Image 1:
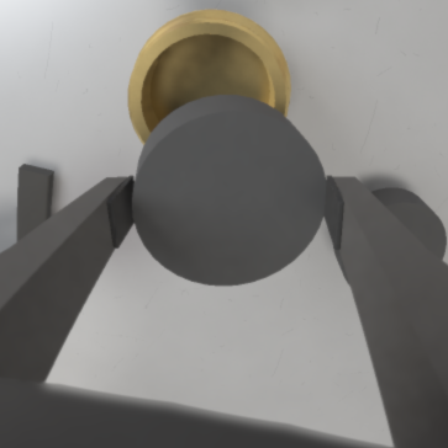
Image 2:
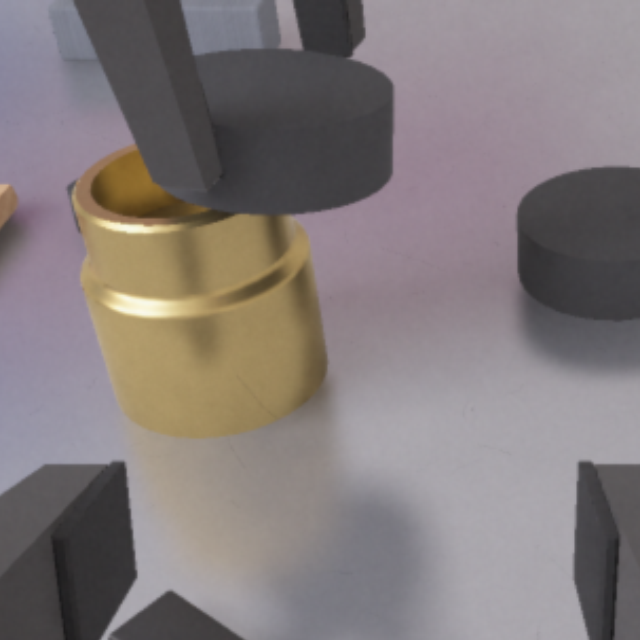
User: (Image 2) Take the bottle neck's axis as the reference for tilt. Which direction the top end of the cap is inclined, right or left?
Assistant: It is inclined to the right.

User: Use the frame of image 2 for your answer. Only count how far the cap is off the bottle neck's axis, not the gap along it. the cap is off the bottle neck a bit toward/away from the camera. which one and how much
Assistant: toward, 12 mm

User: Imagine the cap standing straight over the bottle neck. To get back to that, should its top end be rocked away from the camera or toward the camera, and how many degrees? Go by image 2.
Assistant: Toward the camera, 3 degrees.

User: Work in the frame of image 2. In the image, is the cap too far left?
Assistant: No
